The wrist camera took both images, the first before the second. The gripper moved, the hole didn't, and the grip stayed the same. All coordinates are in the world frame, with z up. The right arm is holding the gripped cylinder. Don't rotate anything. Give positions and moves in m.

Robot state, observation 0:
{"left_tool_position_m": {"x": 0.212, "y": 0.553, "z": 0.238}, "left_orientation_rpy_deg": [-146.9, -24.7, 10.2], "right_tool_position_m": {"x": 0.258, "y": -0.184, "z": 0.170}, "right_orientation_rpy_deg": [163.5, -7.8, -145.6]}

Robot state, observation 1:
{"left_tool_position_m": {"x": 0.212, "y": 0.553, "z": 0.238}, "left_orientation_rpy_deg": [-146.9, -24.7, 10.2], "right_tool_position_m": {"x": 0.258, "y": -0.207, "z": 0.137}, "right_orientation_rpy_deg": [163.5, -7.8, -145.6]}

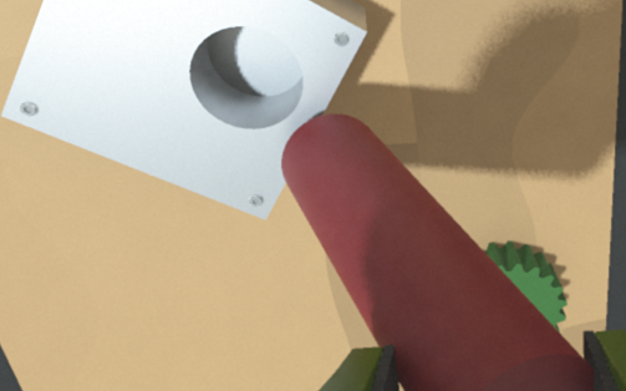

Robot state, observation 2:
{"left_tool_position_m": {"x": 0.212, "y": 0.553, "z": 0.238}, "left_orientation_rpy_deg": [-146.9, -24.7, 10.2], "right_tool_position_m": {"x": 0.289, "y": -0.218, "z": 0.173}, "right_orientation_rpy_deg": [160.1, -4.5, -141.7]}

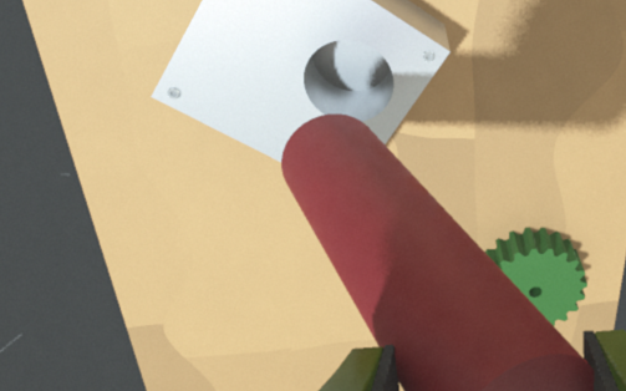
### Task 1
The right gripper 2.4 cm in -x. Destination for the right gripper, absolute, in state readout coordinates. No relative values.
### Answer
{"x": 0.265, "y": -0.218, "z": 0.173}
